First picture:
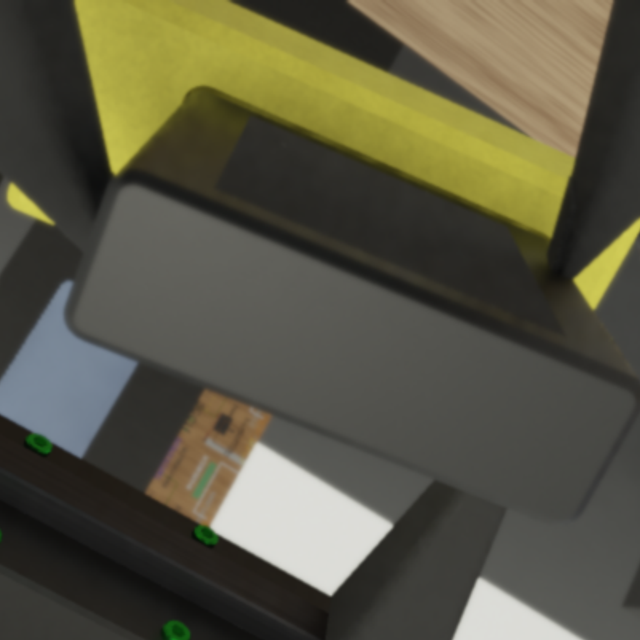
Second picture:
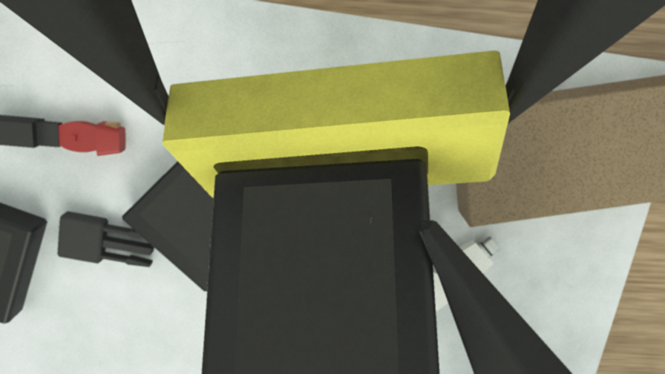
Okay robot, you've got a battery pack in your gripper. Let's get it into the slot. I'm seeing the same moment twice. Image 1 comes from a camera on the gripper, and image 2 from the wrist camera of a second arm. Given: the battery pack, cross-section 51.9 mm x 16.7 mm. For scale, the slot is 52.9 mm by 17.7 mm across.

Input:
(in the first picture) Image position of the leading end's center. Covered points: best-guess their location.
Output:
(354, 222)
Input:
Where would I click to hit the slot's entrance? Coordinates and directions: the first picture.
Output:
(354, 221)
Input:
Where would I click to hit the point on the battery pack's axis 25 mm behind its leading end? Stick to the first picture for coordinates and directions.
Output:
(355, 274)
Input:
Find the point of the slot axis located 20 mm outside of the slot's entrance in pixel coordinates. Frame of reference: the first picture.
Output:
(346, 273)
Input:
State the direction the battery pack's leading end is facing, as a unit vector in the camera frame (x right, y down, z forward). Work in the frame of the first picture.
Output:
[0.00, -0.37, 0.93]
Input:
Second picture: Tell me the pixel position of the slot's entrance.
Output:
(322, 170)
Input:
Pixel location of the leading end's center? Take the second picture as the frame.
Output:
(322, 174)
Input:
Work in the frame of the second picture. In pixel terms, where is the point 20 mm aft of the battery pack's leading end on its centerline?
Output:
(322, 253)
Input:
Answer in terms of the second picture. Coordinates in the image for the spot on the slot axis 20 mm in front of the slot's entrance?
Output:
(322, 246)
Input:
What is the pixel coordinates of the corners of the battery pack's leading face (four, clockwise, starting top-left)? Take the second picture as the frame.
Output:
(218, 171), (421, 158), (422, 178), (237, 189)
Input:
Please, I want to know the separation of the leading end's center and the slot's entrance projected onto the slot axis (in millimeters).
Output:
1
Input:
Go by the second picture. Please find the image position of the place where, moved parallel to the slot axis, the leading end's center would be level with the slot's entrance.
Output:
(322, 170)
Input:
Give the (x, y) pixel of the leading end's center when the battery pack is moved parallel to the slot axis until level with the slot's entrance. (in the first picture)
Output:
(354, 220)
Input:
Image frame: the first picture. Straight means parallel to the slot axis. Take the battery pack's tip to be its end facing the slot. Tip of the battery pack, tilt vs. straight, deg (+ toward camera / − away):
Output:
-5°
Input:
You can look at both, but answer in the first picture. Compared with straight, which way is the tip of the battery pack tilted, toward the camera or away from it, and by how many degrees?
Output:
Away from the camera, 5°
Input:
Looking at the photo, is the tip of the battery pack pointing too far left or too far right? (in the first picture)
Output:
It's pointing too far left.
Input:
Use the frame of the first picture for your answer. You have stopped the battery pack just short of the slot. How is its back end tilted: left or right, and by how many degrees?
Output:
Right, 2°
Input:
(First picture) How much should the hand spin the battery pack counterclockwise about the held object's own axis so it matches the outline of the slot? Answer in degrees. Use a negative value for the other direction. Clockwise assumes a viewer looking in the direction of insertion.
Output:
0
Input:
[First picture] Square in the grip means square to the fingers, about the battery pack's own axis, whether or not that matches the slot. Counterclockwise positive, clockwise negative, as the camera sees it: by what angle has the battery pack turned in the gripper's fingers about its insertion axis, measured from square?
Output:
-23°
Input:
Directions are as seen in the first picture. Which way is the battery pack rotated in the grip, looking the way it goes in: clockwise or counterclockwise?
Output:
clockwise
